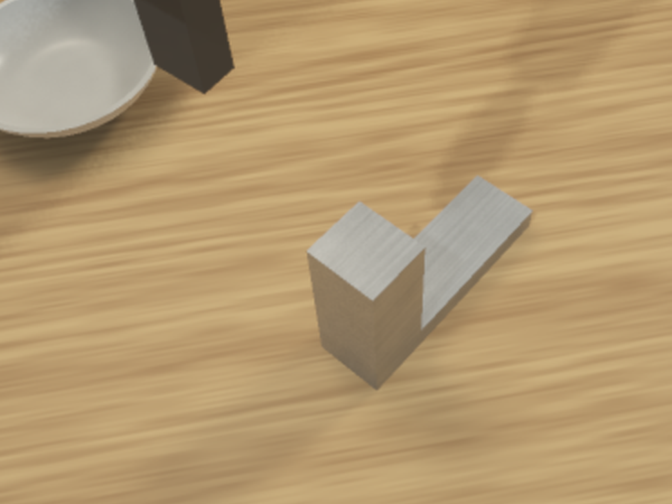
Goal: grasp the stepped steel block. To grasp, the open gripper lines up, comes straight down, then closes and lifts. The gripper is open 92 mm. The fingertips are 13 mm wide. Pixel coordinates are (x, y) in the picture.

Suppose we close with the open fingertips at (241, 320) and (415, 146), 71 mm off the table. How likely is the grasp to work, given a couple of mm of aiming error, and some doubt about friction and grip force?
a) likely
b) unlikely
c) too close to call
c
